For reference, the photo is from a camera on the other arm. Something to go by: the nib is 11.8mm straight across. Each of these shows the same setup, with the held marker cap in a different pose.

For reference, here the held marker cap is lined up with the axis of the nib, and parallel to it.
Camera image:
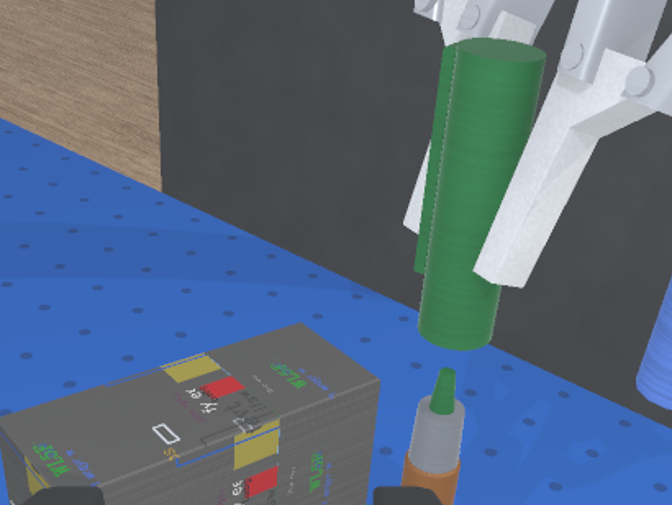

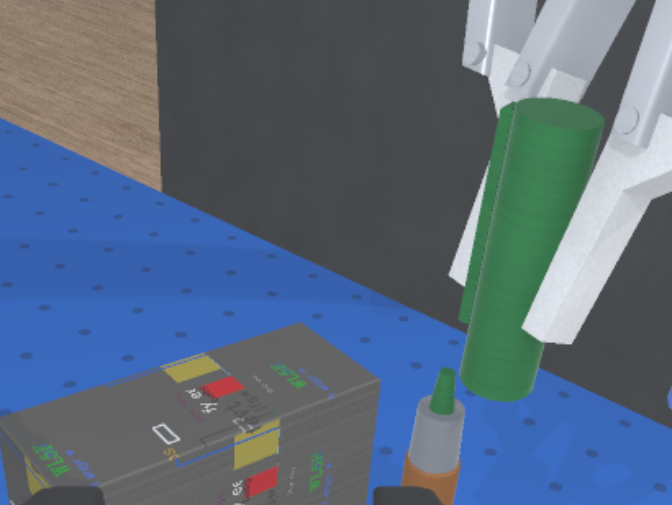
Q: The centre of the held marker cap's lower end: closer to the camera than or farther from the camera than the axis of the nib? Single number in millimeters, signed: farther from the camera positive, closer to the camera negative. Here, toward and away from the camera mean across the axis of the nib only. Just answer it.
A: -3.5
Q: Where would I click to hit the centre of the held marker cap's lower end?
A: (495, 380)
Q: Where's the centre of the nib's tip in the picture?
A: (447, 371)
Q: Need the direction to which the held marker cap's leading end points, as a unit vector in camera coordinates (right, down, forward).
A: [-0.11, 0.80, 0.60]

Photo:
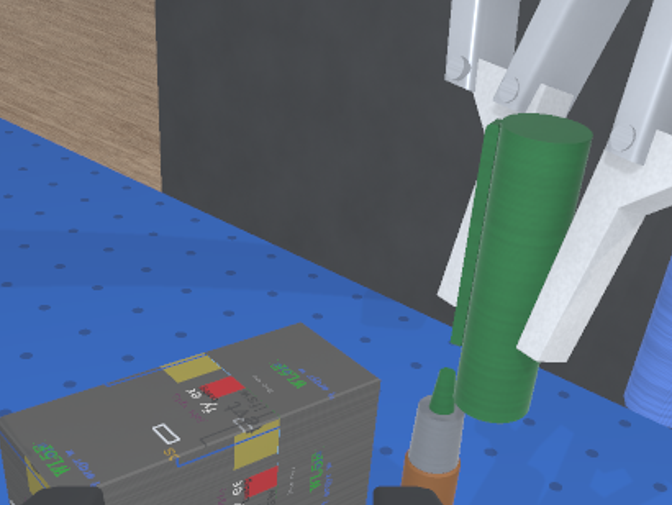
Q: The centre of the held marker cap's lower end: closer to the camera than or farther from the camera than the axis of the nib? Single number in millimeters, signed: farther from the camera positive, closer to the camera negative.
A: -9.7
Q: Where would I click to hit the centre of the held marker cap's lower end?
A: (491, 402)
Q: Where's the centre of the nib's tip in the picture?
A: (447, 371)
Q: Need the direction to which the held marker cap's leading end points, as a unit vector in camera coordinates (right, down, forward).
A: [-0.09, 0.82, 0.57]

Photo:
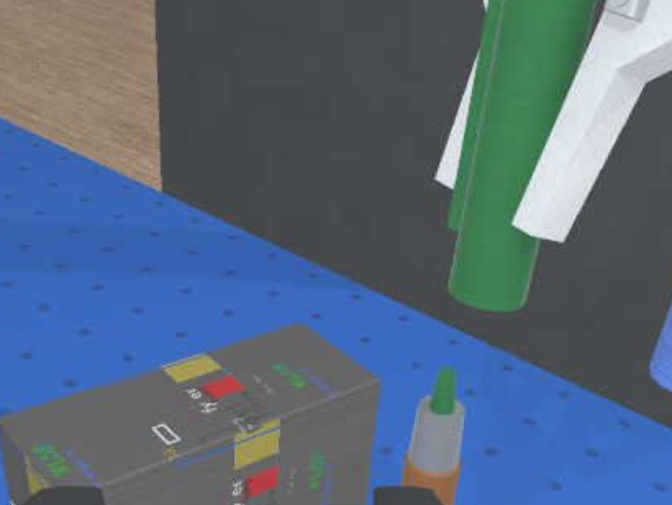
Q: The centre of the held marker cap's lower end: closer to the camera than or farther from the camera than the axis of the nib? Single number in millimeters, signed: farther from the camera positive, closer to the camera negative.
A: -2.0
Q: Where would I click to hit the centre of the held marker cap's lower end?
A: (486, 295)
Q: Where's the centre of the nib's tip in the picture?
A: (447, 371)
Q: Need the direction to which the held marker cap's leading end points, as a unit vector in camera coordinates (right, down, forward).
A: [-0.13, 0.85, 0.51]

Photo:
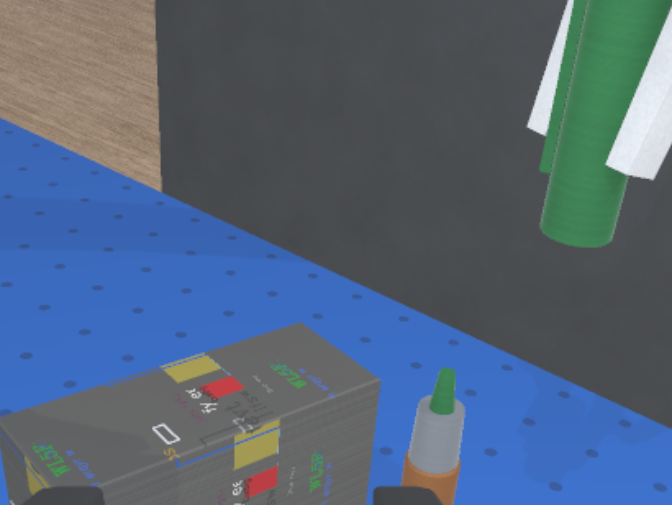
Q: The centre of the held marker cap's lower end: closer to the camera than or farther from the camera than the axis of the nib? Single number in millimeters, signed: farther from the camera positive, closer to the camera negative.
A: 23.0
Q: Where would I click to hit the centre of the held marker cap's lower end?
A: (575, 232)
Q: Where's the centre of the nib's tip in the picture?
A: (447, 371)
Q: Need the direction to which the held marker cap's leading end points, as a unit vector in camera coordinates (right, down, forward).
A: [-0.09, 0.82, 0.57]

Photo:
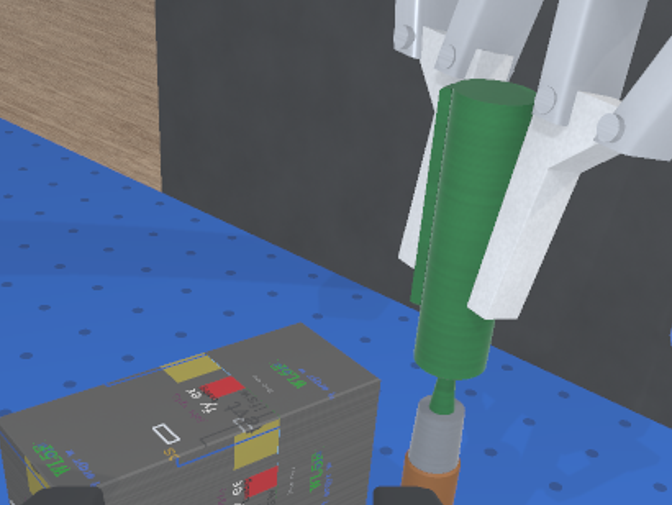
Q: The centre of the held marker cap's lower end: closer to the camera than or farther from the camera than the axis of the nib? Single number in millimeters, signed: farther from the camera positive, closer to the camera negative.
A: 0.3
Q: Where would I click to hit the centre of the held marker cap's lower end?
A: (449, 360)
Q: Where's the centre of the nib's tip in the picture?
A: (447, 371)
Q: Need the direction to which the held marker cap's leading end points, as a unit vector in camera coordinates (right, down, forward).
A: [-0.10, 0.82, 0.57]
